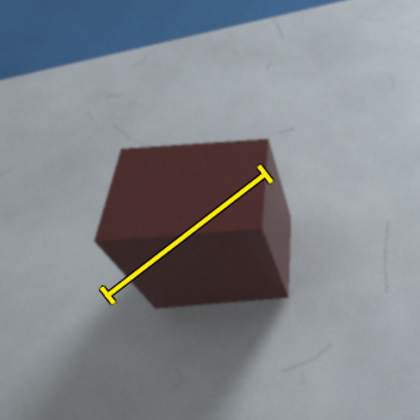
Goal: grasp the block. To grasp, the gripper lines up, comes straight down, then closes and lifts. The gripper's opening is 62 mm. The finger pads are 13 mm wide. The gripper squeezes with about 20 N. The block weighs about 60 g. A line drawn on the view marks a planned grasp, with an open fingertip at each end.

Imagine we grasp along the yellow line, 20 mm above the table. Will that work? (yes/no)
yes
